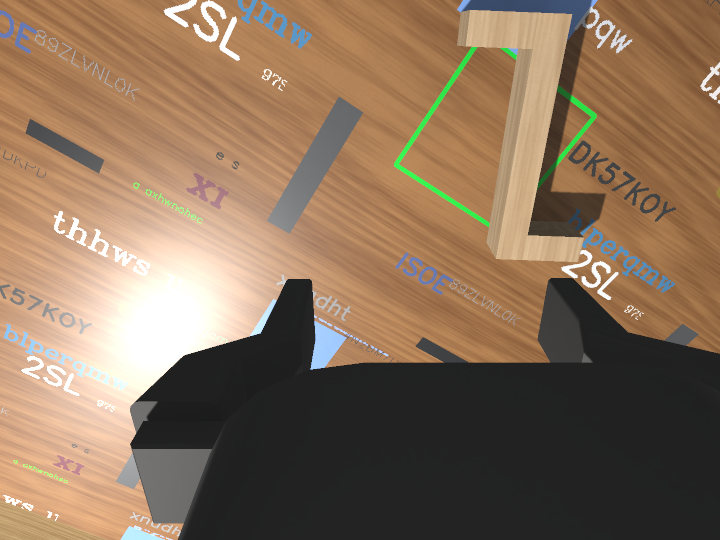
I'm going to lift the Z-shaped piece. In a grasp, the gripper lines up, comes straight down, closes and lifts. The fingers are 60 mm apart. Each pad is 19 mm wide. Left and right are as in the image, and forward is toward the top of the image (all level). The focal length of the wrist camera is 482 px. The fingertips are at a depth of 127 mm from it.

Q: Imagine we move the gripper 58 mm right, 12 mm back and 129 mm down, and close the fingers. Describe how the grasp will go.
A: It's held firmly, and lifts cleanly.

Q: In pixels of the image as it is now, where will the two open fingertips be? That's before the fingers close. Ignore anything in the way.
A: [452, 202] and [569, 201]

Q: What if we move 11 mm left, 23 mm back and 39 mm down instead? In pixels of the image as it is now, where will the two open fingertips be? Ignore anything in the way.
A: [297, 310] and [465, 310]

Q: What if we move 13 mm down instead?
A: [318, 287] and [527, 287]

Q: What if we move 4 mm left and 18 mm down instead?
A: [305, 280] and [508, 279]
